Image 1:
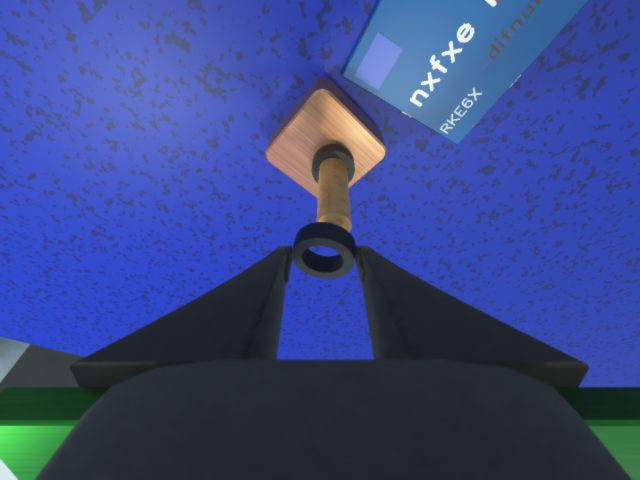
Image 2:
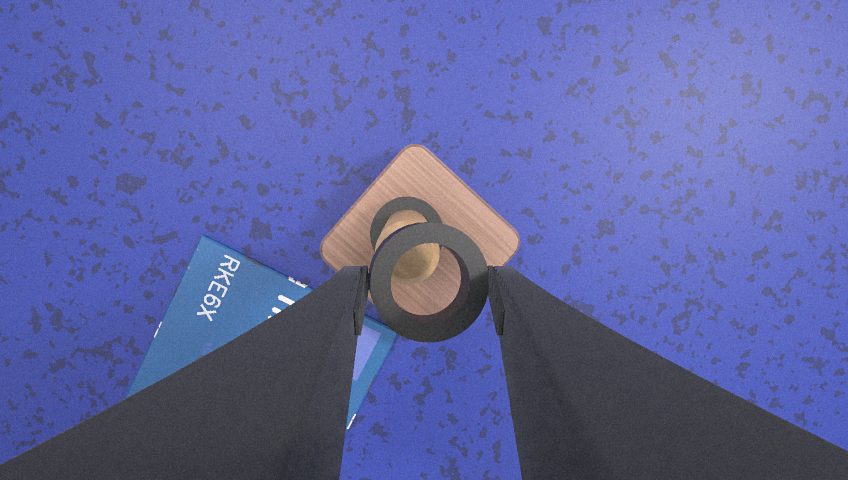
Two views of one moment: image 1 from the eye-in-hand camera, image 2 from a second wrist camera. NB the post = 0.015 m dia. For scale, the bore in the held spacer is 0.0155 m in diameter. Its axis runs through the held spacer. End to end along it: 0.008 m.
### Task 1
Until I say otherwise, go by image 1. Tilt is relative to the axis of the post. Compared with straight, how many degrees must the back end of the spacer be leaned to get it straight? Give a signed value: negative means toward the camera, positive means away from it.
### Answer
-3°
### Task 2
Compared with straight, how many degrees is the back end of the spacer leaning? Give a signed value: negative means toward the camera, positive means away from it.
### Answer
+3°
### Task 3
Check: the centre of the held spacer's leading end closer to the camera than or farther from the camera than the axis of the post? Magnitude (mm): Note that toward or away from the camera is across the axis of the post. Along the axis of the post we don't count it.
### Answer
3.7 mm closer
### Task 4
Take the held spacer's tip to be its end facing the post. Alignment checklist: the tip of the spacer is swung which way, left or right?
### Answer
right
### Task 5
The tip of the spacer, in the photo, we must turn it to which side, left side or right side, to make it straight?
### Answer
left
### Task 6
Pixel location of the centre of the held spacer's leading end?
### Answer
(325,243)
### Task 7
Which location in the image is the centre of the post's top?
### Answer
(333,229)
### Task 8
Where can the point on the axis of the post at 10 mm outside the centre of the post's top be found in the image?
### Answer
(334,246)
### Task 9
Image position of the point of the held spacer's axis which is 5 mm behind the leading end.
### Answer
(323,253)
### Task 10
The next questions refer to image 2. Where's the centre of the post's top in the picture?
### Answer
(407,253)
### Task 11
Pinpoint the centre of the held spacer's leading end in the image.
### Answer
(424,278)
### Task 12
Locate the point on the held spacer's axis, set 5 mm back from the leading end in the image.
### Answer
(428,281)
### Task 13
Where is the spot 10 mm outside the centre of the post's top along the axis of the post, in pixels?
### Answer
(407,259)
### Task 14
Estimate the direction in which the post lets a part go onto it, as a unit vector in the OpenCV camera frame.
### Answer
[-0.03, -0.13, 0.99]
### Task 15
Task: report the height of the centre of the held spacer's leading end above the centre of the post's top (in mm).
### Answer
12.1
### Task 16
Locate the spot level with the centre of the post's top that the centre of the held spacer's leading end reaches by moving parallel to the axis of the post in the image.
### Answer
(422,269)
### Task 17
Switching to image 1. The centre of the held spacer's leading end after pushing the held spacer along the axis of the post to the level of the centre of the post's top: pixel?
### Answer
(325,222)
